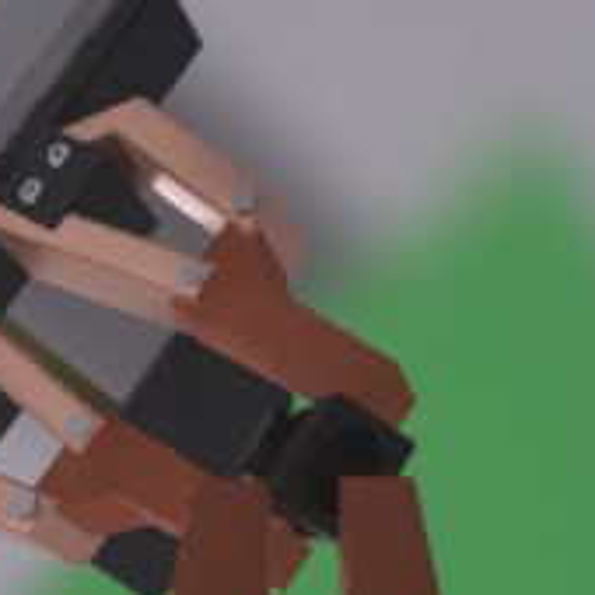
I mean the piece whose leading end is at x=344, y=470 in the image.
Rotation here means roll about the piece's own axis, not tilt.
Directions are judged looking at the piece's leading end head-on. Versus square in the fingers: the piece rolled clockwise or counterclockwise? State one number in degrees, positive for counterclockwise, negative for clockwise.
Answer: 4

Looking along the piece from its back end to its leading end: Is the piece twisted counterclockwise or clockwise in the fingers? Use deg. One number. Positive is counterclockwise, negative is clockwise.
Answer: -4
